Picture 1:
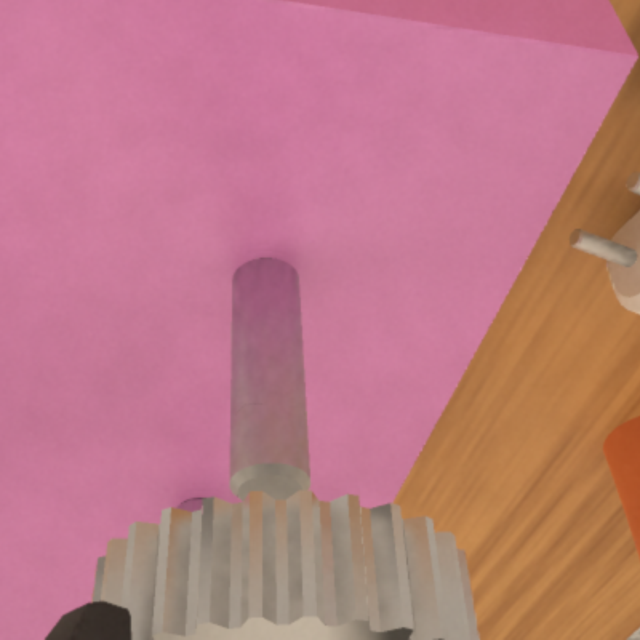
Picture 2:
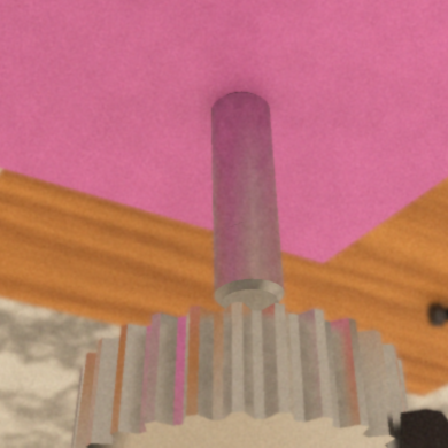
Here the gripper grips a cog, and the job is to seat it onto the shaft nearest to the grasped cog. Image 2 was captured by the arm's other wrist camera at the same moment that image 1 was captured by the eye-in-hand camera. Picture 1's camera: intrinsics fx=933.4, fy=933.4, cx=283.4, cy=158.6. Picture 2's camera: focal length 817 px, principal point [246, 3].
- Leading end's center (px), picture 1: [281, 578]
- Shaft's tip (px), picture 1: [270, 492]
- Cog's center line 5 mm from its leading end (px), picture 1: [282, 624]
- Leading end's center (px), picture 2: [241, 377]
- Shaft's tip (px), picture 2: [249, 302]
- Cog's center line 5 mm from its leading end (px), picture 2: [242, 417]
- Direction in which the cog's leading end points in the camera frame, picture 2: [-0.02, -0.69, 0.72]
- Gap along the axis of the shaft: 9.9 mm
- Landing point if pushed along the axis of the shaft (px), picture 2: [238, 304]
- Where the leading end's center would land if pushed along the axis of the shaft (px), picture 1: [279, 496]
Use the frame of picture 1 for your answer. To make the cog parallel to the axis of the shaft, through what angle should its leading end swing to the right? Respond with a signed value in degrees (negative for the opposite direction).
-1
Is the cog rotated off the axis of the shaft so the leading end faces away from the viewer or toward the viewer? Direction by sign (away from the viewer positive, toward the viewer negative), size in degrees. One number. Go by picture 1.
-2
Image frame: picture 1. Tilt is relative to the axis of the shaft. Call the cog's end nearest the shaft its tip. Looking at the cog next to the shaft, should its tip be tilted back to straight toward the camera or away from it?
Its tip should be tilted back away from the camera.
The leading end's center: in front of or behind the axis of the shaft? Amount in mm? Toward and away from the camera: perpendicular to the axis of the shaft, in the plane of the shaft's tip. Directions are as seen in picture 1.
1.2 mm behind
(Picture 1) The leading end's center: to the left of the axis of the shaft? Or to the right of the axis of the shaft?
Right
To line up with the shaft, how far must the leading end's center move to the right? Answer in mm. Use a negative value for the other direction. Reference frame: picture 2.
1.5
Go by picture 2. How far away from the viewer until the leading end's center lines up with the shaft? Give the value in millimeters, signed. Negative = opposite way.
-0.6
